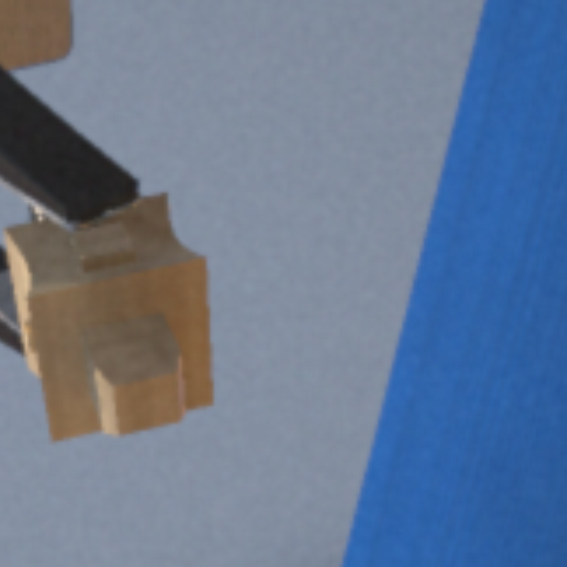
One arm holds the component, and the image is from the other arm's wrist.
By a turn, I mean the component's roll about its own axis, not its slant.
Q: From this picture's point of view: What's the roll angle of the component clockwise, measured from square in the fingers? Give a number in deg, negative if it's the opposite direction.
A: -5
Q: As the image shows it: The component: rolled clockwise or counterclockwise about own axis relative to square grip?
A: Counterclockwise
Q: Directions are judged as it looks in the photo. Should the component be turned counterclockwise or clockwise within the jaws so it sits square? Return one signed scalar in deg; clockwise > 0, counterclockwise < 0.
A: 5
